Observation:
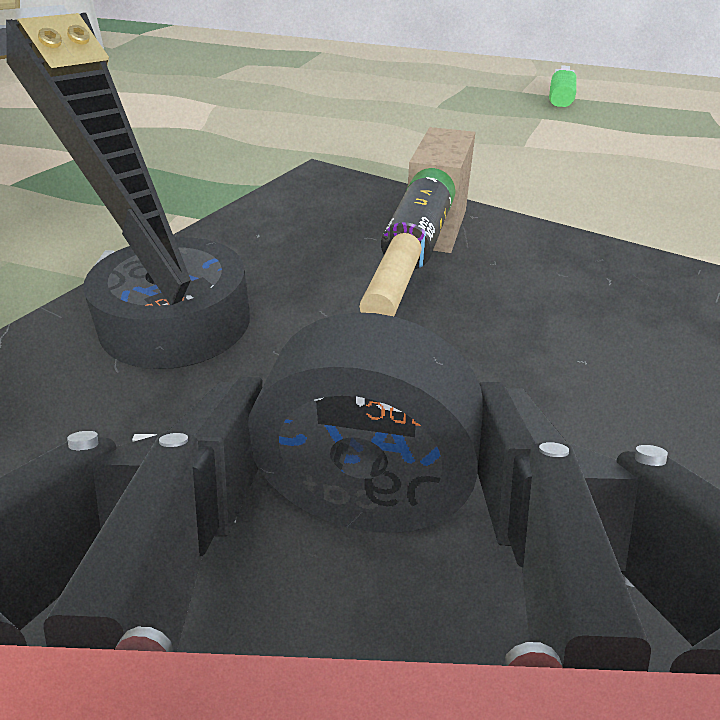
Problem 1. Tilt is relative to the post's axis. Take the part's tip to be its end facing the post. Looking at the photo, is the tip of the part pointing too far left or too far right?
It's pointing too far left.

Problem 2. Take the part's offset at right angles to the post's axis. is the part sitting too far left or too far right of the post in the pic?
too far right
